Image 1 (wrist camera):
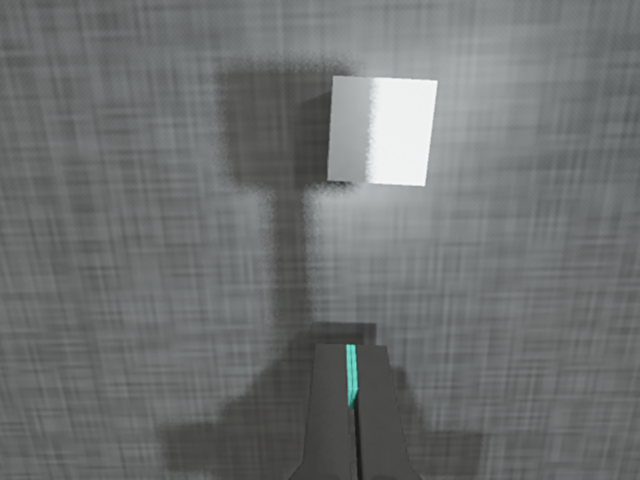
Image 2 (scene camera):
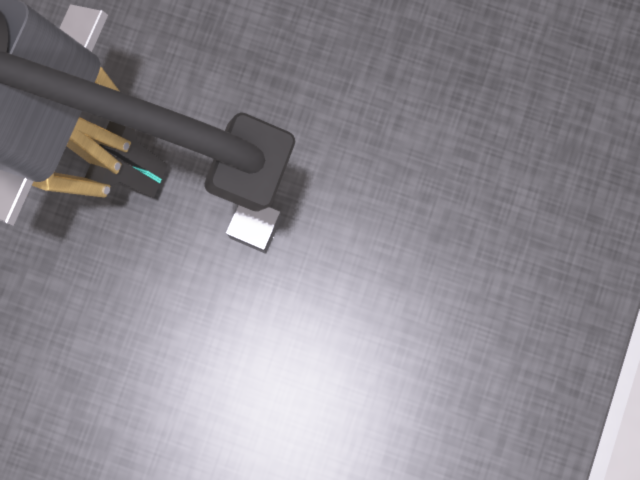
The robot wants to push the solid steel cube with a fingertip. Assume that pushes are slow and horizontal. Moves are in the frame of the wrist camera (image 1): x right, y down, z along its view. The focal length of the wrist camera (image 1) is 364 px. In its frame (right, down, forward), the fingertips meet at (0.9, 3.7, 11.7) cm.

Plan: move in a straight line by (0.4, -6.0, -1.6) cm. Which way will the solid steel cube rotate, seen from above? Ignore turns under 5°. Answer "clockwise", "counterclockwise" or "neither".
neither

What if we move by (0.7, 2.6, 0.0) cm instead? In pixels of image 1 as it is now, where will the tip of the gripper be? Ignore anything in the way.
(370, 437)
